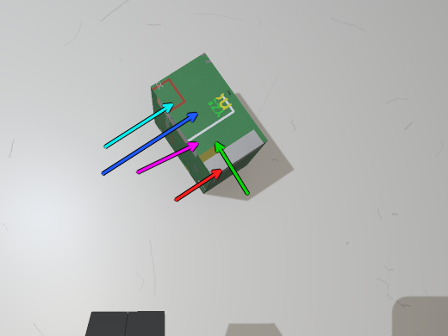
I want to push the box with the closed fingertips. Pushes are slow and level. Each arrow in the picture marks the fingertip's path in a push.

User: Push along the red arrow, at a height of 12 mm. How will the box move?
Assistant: It slides, and turns counterclockwise by about 35° (seen from above).
